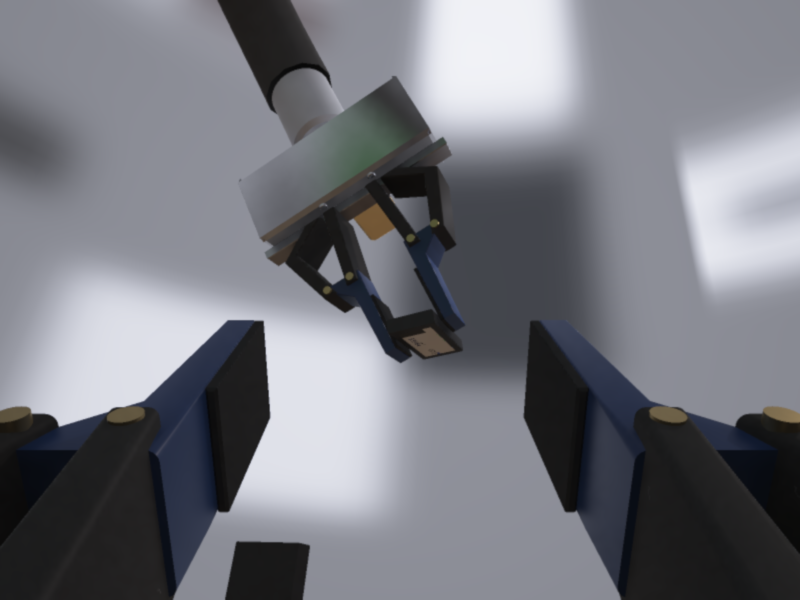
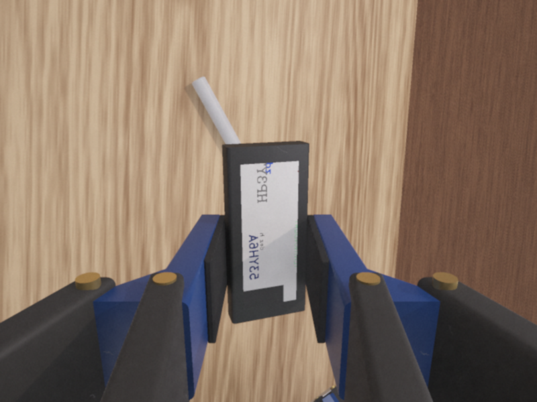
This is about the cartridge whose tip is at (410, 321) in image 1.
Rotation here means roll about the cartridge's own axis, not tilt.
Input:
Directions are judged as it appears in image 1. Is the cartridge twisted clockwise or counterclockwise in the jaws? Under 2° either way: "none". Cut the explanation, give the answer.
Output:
clockwise
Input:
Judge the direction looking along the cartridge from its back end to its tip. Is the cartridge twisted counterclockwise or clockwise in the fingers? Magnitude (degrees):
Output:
counterclockwise, 18°
